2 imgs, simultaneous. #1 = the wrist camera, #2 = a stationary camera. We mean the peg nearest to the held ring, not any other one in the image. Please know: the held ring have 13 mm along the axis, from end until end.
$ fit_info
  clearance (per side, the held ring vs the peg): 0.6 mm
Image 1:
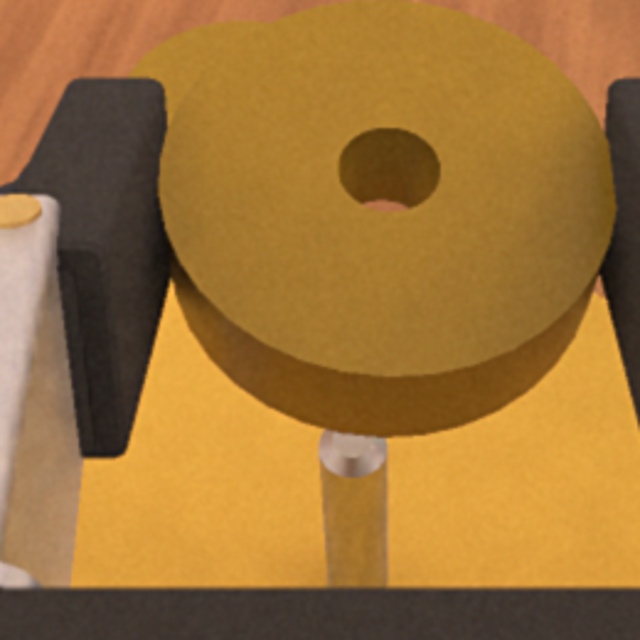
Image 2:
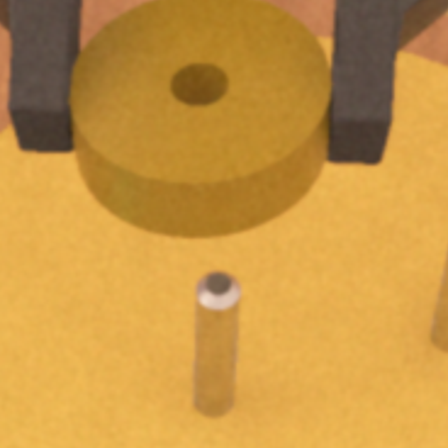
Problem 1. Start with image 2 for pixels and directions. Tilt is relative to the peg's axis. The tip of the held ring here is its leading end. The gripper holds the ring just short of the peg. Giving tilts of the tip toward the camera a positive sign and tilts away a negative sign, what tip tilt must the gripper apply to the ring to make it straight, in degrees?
-6°
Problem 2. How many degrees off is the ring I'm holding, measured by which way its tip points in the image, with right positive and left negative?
3°
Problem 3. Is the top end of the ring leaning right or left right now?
Left
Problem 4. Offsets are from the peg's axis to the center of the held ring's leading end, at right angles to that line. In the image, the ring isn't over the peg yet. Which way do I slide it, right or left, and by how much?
Right, 4 mm
